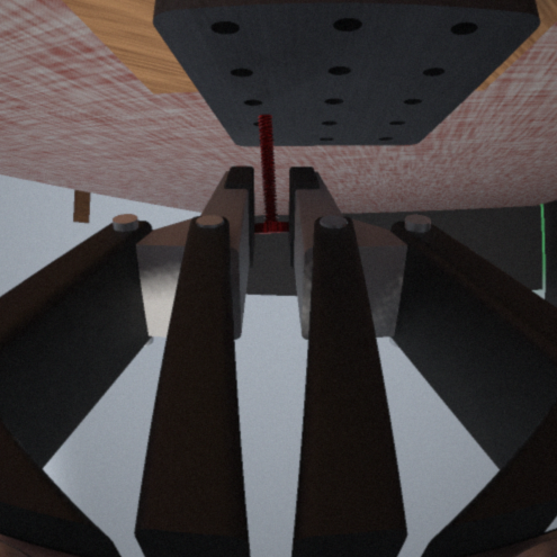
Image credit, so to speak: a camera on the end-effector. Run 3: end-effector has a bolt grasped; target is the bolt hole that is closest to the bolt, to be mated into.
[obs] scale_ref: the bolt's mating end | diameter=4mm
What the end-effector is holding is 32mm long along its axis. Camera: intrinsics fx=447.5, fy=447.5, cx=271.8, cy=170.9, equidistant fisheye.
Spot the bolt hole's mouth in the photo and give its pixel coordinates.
(253, 102)
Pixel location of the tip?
(265, 115)
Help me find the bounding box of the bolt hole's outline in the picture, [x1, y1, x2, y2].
[243, 99, 262, 105]
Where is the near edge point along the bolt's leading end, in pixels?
(265, 113)
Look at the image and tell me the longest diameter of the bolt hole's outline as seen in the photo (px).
19
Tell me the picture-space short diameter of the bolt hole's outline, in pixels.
6
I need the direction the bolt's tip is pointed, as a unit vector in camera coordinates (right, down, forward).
[-0.06, -0.99, 0.16]
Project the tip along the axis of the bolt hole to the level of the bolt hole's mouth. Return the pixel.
(265, 102)
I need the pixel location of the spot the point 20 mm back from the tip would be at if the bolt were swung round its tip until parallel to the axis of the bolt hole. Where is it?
(264, 189)
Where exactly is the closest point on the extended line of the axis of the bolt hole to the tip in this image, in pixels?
(252, 115)
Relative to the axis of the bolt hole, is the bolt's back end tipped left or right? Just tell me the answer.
Right
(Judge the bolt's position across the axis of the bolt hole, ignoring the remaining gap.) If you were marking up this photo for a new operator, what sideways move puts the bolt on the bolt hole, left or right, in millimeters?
Left, 3.4 mm
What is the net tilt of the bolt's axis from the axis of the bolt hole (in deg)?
4
